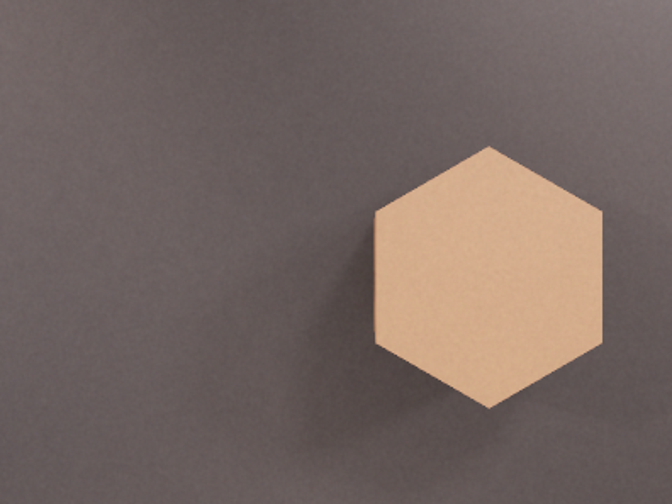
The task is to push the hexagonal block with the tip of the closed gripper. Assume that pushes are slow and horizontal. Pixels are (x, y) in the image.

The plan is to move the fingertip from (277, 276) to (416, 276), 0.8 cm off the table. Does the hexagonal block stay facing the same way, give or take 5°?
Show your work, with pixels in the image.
In the image, it goes mostly right.
The center of mass is at (477, 276). Projected to the push's height, it's at (472, 275).
The push's line passes through the center of mass.
Pushing right, through the center of mass, slides it with almost no turn.
Answer: Yes
